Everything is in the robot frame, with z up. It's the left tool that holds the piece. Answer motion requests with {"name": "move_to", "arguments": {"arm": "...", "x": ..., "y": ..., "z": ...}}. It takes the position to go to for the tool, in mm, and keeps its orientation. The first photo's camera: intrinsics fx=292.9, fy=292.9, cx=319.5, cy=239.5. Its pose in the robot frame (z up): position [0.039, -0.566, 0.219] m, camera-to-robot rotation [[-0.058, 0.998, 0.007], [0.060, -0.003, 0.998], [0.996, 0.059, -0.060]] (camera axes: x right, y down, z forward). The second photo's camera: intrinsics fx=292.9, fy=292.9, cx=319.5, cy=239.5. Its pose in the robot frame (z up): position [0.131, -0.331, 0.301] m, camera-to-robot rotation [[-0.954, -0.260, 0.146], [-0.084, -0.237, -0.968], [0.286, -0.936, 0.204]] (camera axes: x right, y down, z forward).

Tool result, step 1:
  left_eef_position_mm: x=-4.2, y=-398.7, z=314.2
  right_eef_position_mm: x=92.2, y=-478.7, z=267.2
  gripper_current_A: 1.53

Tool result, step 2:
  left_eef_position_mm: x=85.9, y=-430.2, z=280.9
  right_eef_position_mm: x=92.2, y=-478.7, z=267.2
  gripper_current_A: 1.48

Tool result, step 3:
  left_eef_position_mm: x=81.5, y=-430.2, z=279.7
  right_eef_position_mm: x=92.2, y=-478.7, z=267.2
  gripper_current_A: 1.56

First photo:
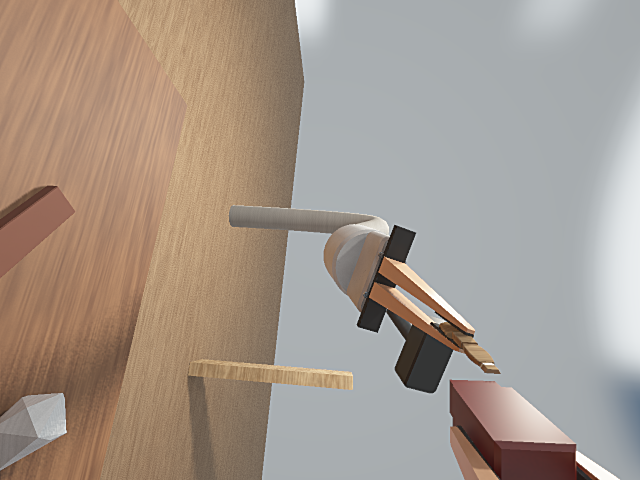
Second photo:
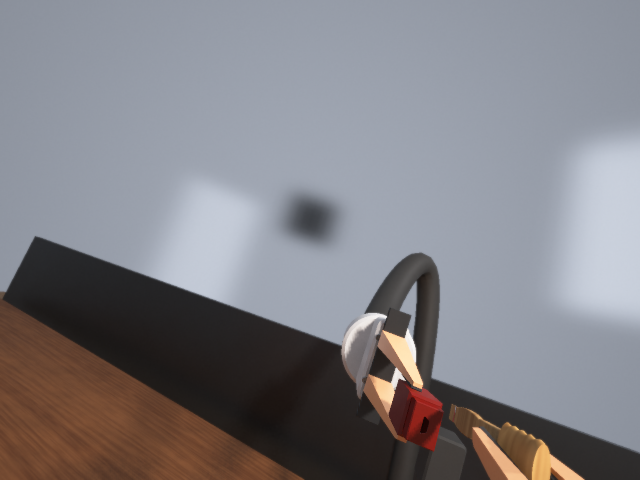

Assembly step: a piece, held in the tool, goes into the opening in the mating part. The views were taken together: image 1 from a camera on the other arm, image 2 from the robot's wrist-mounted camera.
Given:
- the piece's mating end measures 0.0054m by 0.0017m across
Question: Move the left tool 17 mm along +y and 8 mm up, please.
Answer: {"name": "move_to", "arguments": {"arm": "left", "x": 81.5, "y": -413.2, "z": 287.7}}
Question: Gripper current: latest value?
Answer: 1.56 A
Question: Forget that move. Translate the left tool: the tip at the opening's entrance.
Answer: {"name": "move_to", "arguments": {"arm": "left", "x": 88.8, "y": -434.4, "z": 270.8}}
